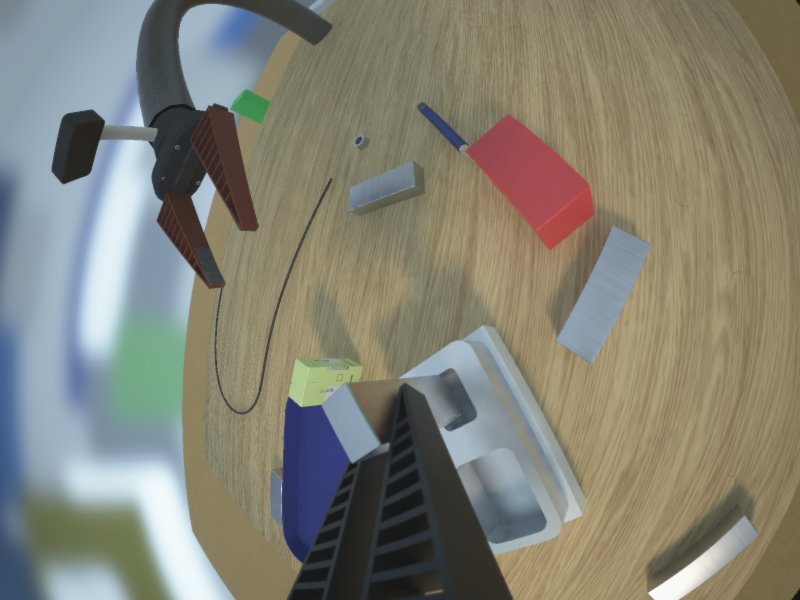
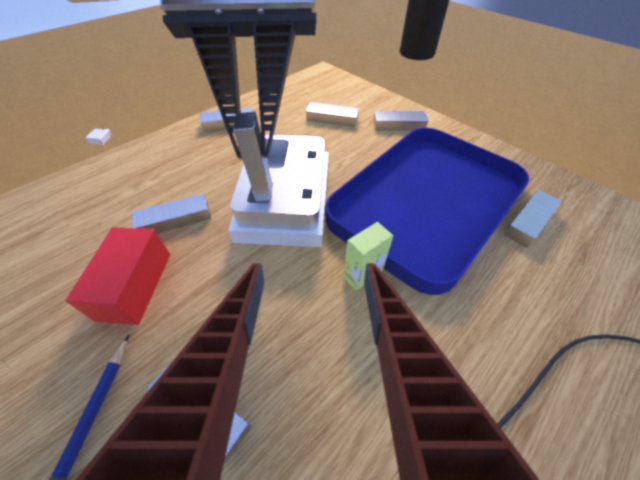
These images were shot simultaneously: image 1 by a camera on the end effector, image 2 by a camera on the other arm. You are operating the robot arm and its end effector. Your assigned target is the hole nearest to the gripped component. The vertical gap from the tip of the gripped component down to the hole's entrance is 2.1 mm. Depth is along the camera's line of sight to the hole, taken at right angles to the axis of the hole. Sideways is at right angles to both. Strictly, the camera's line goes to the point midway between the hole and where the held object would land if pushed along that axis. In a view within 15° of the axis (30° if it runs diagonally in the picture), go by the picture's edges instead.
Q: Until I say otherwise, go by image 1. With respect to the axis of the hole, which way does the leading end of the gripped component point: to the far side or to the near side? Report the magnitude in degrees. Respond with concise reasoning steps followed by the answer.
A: Leading end at (440, 401)
50 mm back along its center line: (391, 414)
If it were straight, that would be at (384, 415)
The difference has a component of 6.6 px to the near side
At about 1.74 px/mm, that's 6.6 / 1.74 = 3.8 mm
Its rear end leans asin(3.8 / 50) = 4° that way, so its leading end points to the far side
=> Far side, 4 degrees
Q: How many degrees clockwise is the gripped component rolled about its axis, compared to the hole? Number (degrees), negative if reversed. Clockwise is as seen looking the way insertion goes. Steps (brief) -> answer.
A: Across its leading end, its midline runs from (428, 383) to (453, 419)
Matched to the hole, that would run from (430, 381) to (450, 421)
So it's rolled about 8° counterclockwise
=> -8
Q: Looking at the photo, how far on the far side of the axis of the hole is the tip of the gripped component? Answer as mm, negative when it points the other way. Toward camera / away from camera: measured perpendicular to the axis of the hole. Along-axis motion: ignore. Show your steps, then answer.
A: Image 1: leading end at (440, 401), hole at (450, 400)
Image 2: leading end at (264, 191), hole at (260, 191)
Let g be the gap along the axis, d the offset away from image 1's camera, and s the offset downward in image 1
s ≈ -1.1 mm
In image 1 it looks 5.4 mm out along the axis: 0.48 g + 0.88 d + 0.01 s = 5.4
In image 2 it looks -0.8 mm out along the axis: 0.74 g - 0.33 d + 0.58 s = -0.8
Solving: g = 2.0 mm, d = 5.0 mm
=> 5.0
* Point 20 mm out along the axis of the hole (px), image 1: (432, 405)
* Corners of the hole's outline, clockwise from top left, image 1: (423, 384), (453, 365), (479, 417), (447, 433)
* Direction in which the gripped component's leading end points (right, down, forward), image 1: [0.55, 0.17, 0.82]
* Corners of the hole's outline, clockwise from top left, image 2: (252, 180), (274, 181), (269, 203), (246, 202)
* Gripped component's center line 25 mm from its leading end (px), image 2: (259, 172)
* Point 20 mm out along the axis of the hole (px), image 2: (257, 176)
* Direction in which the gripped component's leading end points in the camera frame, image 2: [0.07, 0.63, 0.77]
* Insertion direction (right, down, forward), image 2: [-0.01, 0.61, 0.79]
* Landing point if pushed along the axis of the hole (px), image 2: (264, 193)
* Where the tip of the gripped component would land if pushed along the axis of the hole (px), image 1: (442, 400)
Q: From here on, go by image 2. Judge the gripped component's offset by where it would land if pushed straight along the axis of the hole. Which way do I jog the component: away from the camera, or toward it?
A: away
